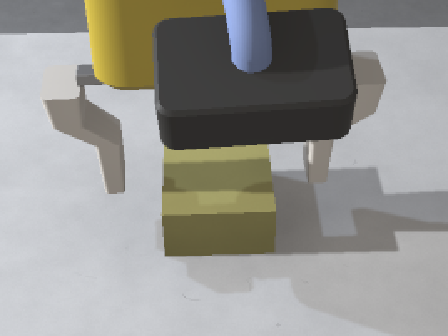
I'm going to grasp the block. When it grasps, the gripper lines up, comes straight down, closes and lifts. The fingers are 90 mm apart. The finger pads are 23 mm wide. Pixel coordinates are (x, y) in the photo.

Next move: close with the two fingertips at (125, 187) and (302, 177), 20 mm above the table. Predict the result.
It's held firmly, and lifts cleanly.
